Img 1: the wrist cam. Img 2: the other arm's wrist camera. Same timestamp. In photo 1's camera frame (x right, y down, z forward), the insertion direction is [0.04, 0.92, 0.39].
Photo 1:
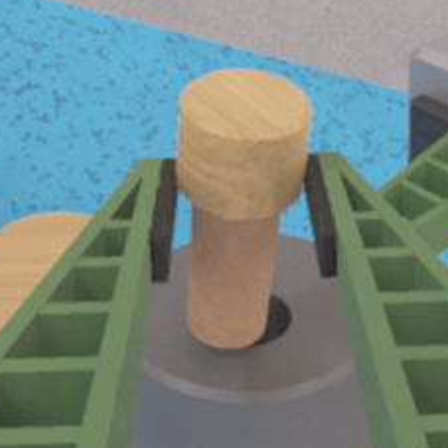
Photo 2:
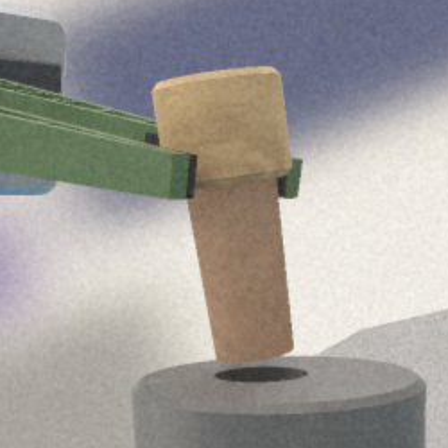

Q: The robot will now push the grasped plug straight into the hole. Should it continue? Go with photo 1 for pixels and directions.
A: No. Swing the grasped plug's tail end 6 deg to the left and 4 deg further from the camera, pivoting on its leading end. Move the grasped plug 3 mm to the right and 4 mm further from the camera. Then slide it straight in.
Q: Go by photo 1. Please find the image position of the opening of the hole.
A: (247, 317)
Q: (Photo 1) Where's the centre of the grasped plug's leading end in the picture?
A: (226, 320)
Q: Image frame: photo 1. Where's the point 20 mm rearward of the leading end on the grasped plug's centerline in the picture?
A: (235, 219)
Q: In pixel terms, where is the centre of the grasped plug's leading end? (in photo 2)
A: (255, 353)
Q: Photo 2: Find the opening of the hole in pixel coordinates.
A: (261, 374)
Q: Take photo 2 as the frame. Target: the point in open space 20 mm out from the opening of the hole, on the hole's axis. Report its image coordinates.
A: (257, 241)
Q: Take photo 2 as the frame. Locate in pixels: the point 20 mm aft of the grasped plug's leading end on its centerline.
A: (236, 225)
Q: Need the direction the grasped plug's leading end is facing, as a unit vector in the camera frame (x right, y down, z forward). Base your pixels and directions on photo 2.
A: [0.13, 0.94, 0.30]
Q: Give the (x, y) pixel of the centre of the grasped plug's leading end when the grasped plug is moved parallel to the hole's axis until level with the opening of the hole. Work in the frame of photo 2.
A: (255, 368)
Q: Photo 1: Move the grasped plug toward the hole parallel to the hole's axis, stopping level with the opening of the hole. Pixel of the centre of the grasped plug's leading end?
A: (226, 333)
